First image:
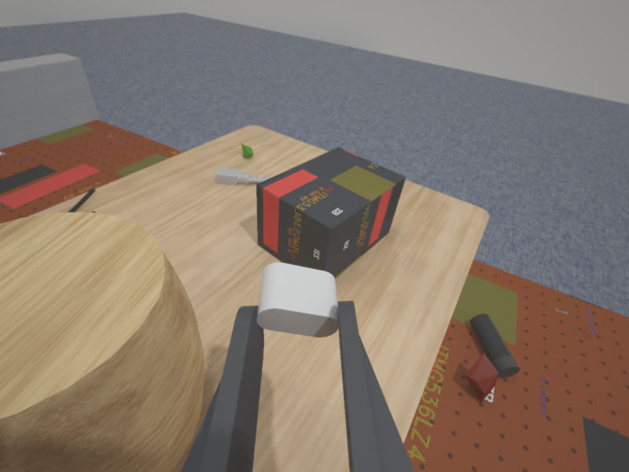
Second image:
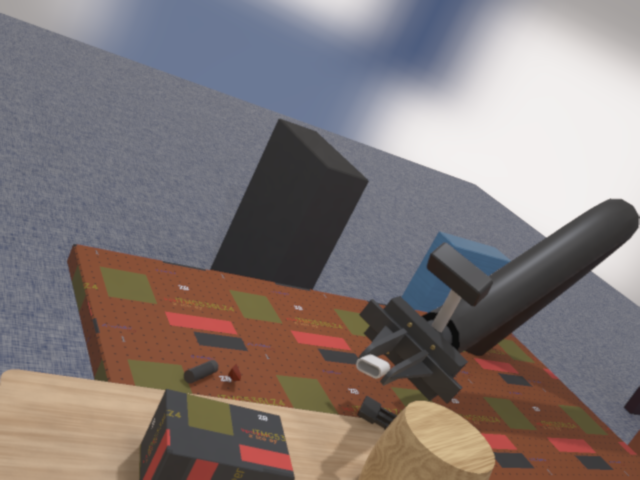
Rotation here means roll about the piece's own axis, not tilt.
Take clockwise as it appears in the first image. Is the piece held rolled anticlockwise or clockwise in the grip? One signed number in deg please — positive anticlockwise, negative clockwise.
-21
